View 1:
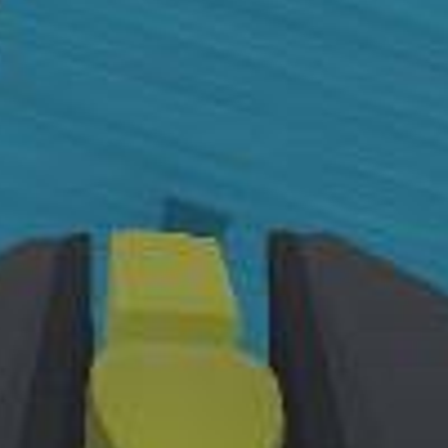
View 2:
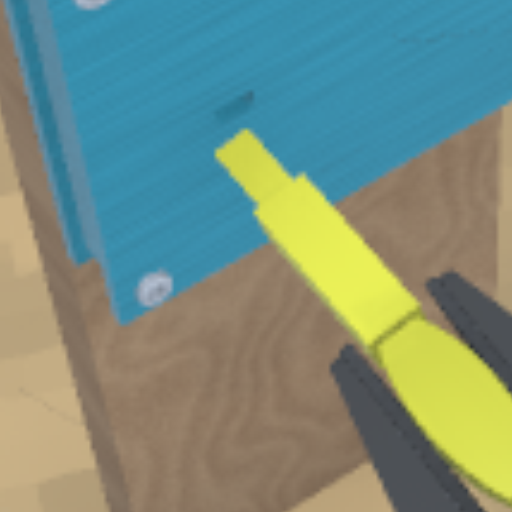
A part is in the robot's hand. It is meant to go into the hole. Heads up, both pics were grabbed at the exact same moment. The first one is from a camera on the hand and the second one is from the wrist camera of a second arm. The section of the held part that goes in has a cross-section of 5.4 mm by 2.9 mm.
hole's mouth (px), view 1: (193, 225)
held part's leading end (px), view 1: (155, 249)
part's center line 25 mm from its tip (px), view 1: (166, 324)
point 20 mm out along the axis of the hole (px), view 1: (201, 289)
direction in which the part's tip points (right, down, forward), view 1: [-0.07, 0.05, 1.00]
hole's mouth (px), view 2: (235, 108)
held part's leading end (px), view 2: (233, 145)
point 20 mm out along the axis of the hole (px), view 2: (322, 213)
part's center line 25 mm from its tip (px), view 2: (344, 273)
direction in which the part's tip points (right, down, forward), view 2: [-0.59, -0.66, 0.46]
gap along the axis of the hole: 4 mm
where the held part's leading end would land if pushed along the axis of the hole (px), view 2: (218, 127)
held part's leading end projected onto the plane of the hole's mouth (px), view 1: (155, 239)

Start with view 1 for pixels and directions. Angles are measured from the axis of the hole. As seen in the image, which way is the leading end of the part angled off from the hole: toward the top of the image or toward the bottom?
bottom

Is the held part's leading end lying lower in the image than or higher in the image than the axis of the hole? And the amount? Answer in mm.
1 mm lower

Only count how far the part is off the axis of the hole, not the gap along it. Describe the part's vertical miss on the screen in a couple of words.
Too far down

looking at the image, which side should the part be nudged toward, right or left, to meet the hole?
right

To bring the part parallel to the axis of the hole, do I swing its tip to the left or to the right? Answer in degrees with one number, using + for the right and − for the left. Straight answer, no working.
1

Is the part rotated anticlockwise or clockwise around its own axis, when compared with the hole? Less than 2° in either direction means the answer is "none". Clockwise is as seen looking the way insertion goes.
anticlockwise

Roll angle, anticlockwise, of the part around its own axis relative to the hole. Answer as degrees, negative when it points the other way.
13
